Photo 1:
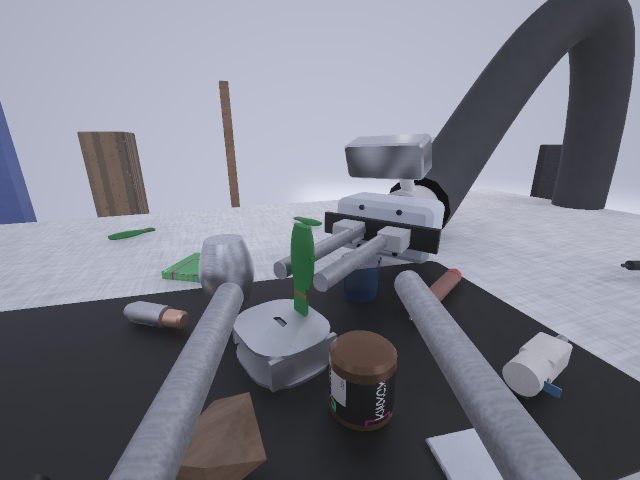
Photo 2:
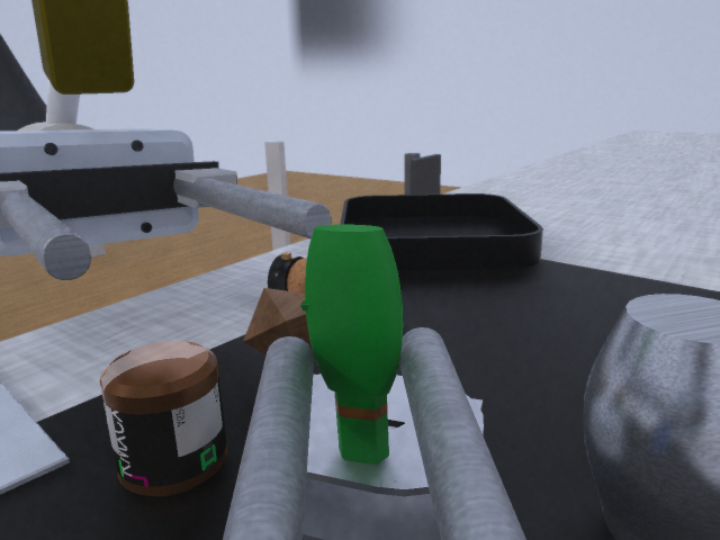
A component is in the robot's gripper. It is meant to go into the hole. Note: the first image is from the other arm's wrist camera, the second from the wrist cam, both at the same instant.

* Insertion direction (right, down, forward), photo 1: [0.01, 0.95, 0.31]
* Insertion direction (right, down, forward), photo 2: [0.02, 0.95, 0.32]

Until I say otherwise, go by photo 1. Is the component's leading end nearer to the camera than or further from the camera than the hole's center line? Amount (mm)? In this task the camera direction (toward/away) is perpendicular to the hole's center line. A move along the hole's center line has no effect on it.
Further, 7.5 mm

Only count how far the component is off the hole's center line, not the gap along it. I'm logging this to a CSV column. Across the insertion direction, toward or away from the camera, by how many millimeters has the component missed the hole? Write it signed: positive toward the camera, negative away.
-7.5
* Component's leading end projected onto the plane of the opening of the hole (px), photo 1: (301, 312)
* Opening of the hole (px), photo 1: (280, 321)
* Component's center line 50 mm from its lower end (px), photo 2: (349, 246)

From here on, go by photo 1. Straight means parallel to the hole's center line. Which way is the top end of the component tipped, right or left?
It's tipped right.

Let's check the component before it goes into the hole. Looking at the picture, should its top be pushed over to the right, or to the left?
Left
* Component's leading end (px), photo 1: (301, 312)
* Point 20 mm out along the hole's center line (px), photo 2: (379, 350)
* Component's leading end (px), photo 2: (362, 457)
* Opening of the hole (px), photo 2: (380, 422)
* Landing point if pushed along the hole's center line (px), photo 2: (362, 458)

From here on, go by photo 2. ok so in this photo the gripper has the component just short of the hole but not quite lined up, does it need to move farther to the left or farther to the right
farther to the right
